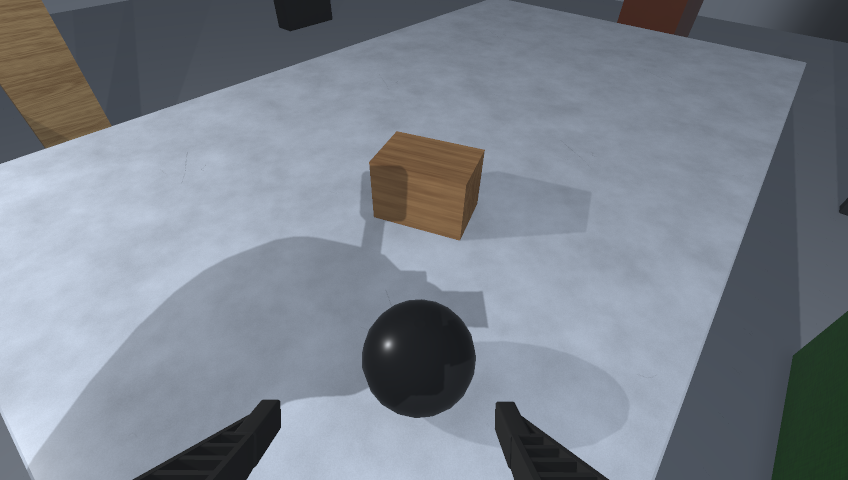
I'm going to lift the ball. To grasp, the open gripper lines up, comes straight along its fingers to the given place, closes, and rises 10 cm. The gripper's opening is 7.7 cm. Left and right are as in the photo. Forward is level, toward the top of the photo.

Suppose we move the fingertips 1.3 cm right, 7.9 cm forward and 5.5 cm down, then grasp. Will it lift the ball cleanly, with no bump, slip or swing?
No

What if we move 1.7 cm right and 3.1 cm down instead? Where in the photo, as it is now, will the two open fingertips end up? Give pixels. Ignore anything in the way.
(339, 446) and (525, 447)

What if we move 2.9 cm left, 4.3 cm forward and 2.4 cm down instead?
(254, 344) and (415, 346)

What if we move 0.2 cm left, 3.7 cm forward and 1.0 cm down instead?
(302, 340) and (476, 342)

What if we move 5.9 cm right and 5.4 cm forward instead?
(439, 296) and (606, 298)

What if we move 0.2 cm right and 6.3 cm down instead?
(316, 472) and (480, 473)

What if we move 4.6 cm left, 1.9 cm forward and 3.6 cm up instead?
(131, 308) and (365, 311)

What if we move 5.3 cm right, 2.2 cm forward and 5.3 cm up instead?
(431, 271) and (676, 274)
